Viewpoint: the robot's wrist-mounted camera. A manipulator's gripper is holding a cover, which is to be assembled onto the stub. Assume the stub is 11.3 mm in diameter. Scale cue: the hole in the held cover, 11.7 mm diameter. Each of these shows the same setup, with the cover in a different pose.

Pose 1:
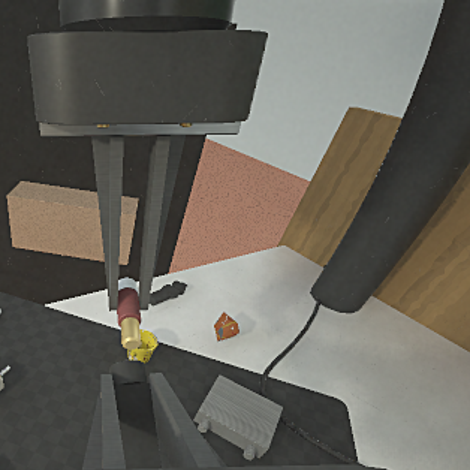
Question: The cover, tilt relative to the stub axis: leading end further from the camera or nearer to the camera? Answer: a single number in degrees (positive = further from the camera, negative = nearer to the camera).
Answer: -15
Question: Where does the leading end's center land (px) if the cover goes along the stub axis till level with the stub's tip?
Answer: (123, 324)

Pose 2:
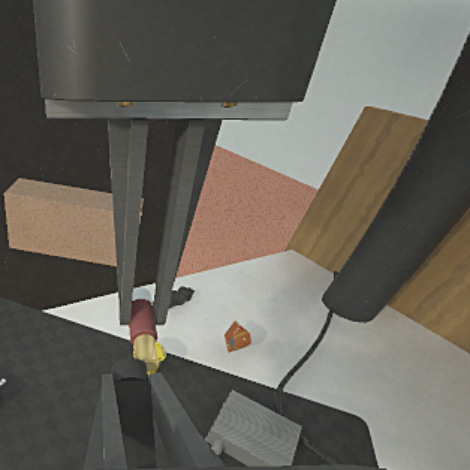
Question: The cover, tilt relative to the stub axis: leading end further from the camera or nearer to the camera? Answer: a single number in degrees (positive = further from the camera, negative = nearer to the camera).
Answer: -1
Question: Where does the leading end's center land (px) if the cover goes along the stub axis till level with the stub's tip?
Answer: (128, 364)

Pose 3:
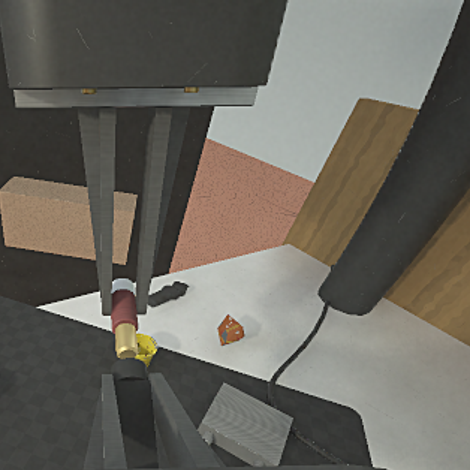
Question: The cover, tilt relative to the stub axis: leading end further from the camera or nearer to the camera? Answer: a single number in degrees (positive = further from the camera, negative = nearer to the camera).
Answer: 0
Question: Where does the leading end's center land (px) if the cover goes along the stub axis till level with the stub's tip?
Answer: (127, 355)

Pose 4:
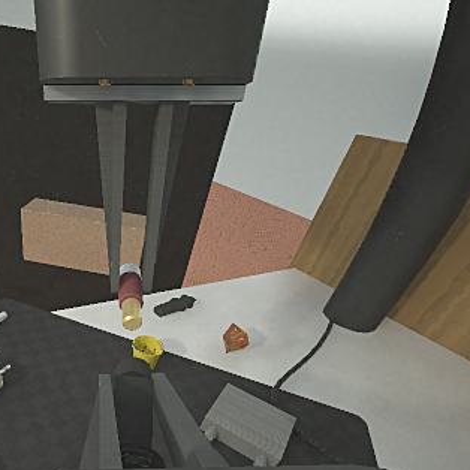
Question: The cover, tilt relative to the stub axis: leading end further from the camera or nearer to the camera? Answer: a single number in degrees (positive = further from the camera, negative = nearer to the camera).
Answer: 10
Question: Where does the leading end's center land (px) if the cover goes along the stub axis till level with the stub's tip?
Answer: (131, 329)
